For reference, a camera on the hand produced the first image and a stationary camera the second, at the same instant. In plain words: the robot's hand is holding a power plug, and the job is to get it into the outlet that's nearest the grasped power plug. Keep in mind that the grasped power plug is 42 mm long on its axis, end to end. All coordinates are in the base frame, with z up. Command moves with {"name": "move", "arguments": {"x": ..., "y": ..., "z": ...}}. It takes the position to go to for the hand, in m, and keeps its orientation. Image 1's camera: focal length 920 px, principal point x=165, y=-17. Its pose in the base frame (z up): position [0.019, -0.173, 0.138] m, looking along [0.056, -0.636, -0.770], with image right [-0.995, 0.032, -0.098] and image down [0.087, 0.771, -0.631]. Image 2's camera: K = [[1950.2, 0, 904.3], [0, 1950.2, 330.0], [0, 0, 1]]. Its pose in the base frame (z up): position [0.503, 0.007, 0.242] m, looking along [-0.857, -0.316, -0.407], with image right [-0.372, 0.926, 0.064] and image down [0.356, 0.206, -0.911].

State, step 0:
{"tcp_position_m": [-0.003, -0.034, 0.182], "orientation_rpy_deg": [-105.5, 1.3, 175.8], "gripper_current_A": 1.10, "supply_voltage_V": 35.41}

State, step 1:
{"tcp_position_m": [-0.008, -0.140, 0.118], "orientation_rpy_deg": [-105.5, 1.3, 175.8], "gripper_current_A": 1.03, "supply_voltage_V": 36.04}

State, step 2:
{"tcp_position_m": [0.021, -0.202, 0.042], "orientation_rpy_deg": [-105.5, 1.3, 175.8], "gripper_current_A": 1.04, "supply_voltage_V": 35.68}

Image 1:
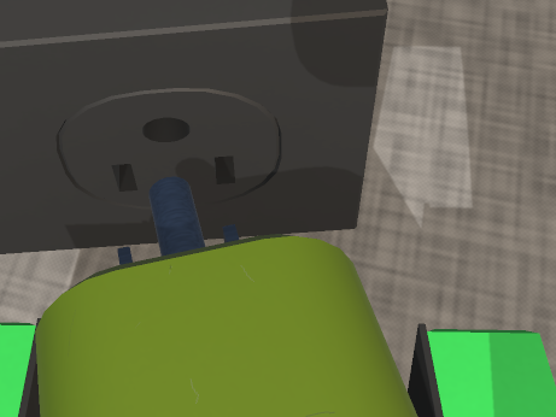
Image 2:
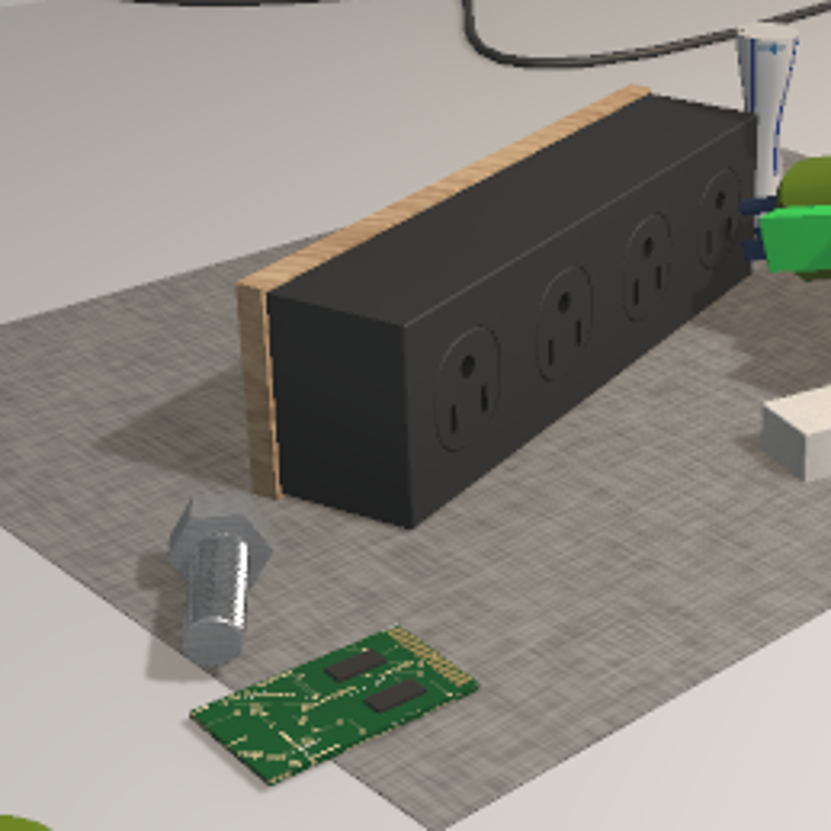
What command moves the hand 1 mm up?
{"name": "move", "arguments": {"x": 0.021, "y": -0.202, "z": 0.043}}
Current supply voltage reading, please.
35.68 V
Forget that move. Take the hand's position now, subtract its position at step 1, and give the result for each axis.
[0.029, -0.062, -0.076]
